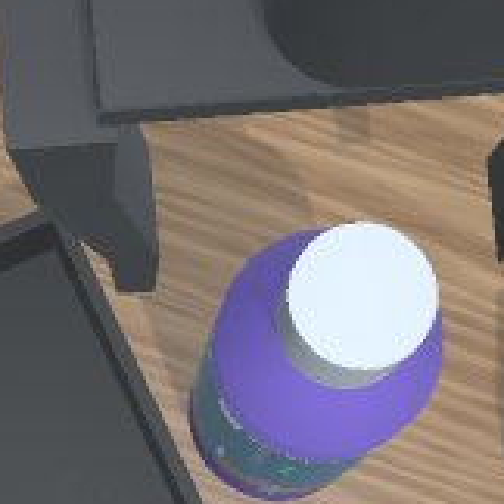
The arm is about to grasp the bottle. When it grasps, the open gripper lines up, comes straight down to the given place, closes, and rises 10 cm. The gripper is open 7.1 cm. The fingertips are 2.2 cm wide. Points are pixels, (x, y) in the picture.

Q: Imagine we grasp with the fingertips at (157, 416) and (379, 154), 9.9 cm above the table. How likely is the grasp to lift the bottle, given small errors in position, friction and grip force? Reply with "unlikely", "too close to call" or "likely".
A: too close to call
